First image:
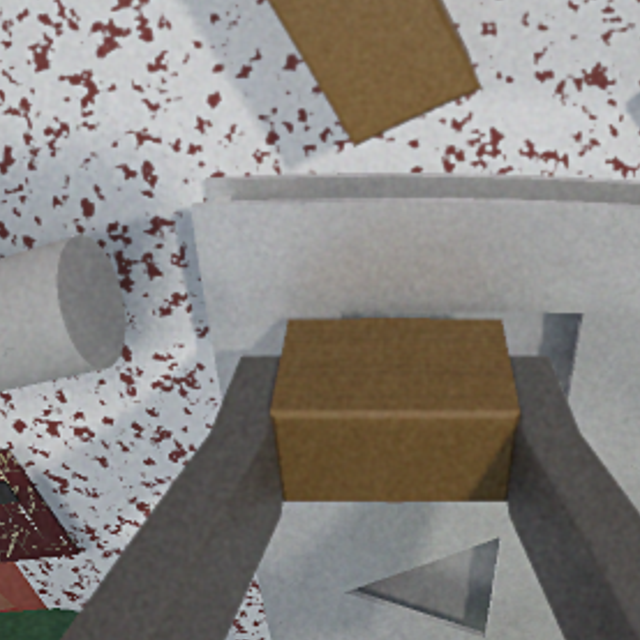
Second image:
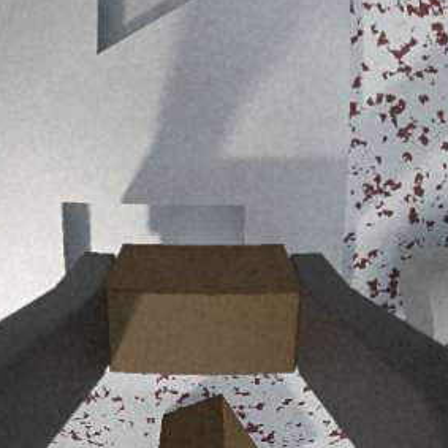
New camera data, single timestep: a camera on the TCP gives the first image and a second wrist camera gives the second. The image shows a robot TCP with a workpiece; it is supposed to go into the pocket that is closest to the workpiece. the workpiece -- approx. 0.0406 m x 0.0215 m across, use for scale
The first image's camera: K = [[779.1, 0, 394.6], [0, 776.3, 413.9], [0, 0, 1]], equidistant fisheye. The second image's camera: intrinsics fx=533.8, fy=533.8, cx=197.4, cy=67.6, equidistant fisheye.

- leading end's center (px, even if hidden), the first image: (395, 361)
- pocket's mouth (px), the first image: (459, 370)
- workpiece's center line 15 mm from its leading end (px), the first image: (395, 409)
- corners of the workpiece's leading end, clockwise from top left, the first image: (293, 319), (497, 319), (489, 400), (300, 400)
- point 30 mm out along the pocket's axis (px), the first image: (470, 472)
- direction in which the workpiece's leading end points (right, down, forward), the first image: [0.00, -0.65, 0.76]
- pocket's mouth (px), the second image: (152, 256)
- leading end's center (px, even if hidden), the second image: (202, 281)
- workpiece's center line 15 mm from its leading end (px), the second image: (202, 307)
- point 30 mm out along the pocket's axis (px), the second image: (138, 306)
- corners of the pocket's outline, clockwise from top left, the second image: (60, 201), (244, 205), (242, 305), (66, 300)
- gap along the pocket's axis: 4.1 mm
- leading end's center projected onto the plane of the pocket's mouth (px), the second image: (202, 275)
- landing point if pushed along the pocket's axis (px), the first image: (395, 349)
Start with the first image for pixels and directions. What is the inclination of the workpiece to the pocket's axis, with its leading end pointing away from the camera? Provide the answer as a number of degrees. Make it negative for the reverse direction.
0
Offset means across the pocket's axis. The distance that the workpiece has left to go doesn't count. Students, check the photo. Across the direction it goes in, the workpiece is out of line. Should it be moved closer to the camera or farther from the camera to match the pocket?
Farther
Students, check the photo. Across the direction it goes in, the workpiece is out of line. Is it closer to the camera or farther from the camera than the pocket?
Closer
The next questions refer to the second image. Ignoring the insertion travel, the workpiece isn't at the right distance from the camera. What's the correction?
Bring it closer to the camera.
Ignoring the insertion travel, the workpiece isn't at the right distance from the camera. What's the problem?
It's too far from the camera.
